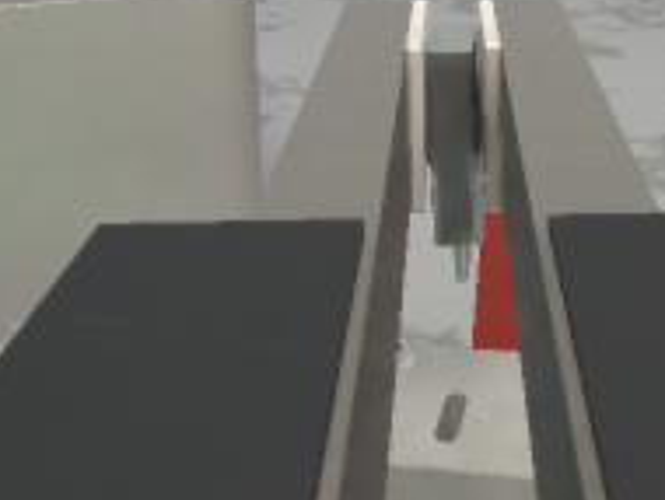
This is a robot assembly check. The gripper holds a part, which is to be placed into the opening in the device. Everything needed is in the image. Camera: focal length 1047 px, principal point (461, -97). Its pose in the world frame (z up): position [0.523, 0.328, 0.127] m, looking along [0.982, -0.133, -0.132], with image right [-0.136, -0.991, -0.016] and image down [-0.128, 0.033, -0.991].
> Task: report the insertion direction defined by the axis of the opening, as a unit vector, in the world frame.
[0.00, 0.00, -1.00]
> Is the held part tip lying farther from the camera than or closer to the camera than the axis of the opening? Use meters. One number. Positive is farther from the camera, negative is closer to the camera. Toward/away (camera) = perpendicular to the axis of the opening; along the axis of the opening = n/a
0.011
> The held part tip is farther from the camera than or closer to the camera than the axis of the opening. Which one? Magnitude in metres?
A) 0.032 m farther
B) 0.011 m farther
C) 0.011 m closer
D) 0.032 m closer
B
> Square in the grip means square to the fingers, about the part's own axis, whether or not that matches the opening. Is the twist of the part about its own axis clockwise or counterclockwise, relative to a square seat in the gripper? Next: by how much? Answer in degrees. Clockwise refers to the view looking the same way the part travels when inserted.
clockwise, 4 degrees
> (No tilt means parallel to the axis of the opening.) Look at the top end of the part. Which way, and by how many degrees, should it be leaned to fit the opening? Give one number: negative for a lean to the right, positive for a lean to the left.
-2°
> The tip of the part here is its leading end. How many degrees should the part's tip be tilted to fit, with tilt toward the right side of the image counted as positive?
-2°
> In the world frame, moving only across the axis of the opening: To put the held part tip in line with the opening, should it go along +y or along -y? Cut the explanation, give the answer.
+y
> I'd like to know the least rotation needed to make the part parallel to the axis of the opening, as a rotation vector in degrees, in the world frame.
[2, 1, 0]
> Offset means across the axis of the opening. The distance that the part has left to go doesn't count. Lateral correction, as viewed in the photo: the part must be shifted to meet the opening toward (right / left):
Left
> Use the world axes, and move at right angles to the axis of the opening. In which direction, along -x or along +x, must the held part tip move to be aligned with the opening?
-x
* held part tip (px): (463, 266)
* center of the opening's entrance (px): (451, 416)
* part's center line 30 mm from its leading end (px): (453, 81)
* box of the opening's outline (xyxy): [434, 393, 467, 442]
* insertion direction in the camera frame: [0.02, 0.99, 0.13]
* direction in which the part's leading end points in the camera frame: [0.05, 0.99, 0.16]
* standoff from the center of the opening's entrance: 0.018 m
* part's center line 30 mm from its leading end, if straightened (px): (460, 79)
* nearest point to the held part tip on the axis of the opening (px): (449, 303)
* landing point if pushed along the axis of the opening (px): (465, 373)
